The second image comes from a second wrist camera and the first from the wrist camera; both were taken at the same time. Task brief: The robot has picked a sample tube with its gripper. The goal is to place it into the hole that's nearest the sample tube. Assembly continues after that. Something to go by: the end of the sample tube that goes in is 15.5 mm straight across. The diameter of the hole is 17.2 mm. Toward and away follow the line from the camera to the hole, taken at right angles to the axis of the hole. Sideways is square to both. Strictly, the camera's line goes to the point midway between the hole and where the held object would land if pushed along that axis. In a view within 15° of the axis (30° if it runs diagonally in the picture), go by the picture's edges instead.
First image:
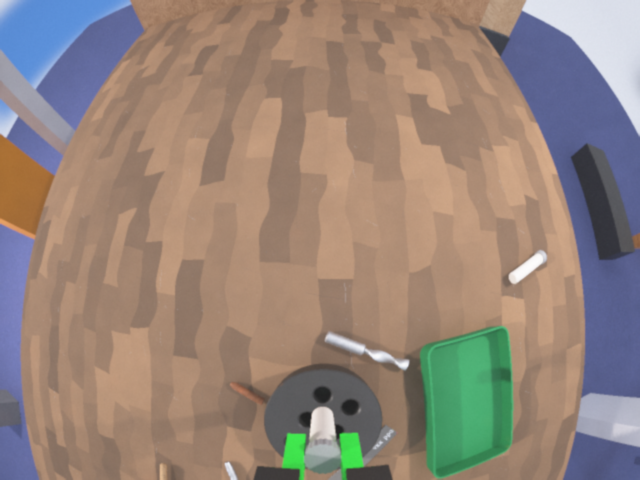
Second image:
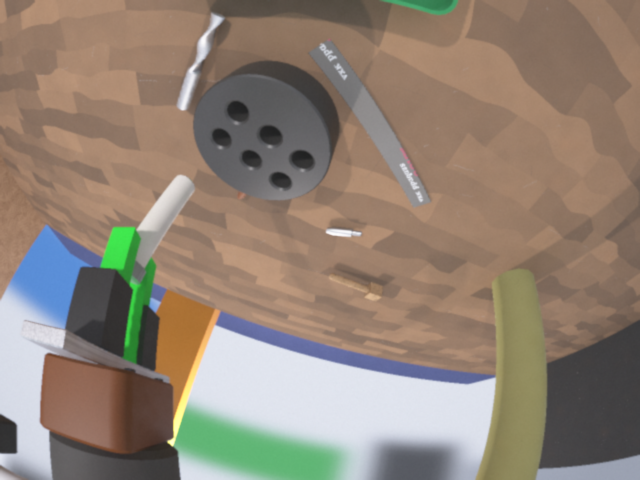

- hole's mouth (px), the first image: x=322, y=395
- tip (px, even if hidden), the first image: x=322, y=415
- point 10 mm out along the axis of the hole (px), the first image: x=322, y=398
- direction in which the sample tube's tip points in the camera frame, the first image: [0.02, 0.31, 0.95]
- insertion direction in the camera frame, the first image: [0.02, 0.31, 0.95]
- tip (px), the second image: x=185, y=183
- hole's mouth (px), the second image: x=220, y=138
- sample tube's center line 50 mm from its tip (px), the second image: x=143, y=243
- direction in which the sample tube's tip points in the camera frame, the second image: [0.22, -0.77, 0.60]
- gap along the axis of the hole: 53.8 mm
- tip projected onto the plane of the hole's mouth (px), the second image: x=222, y=139
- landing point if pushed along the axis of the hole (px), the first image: x=322, y=397
